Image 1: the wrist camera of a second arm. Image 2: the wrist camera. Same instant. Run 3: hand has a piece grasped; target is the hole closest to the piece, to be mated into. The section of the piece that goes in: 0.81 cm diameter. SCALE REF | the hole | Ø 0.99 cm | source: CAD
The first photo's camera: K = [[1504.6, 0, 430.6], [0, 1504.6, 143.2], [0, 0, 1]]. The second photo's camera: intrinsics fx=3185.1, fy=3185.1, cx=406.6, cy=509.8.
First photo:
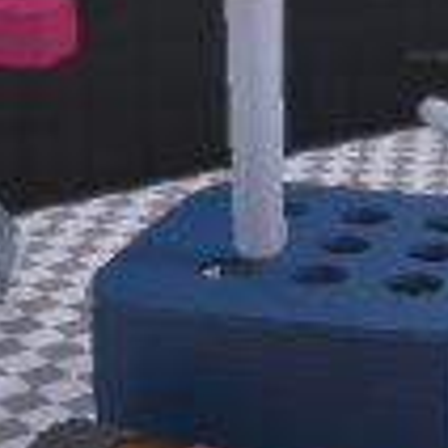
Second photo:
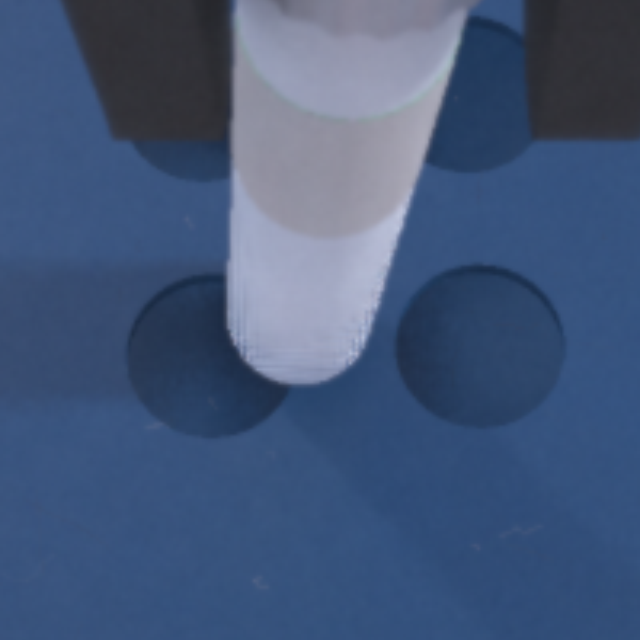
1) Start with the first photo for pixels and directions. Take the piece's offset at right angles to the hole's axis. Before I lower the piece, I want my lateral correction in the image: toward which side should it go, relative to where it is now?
The left.

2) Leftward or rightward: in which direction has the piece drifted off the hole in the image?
Rightward

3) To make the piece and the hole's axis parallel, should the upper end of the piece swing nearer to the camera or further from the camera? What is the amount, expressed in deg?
8 degrees further

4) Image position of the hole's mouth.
(228, 267)

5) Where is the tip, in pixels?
(259, 246)

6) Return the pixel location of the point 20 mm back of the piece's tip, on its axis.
(256, 133)

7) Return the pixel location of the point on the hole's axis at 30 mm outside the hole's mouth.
(224, 88)

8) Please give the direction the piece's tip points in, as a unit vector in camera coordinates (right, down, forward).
[-0.02, 0.92, 0.39]

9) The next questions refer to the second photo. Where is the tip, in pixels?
(299, 316)

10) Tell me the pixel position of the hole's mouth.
(212, 355)

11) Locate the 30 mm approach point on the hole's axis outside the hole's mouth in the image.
(190, 182)

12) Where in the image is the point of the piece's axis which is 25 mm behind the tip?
(313, 231)

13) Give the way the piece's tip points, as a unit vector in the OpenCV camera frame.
[-0.06, 0.11, 0.99]

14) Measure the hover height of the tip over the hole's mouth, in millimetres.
3.6

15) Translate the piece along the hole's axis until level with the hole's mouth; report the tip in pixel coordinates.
(299, 334)

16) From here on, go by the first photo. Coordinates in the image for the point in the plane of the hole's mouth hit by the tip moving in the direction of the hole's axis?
(260, 267)

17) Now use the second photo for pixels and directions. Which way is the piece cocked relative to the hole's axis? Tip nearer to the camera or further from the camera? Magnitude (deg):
7 degrees further

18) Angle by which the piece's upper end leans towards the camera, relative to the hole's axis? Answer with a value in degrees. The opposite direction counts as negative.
7
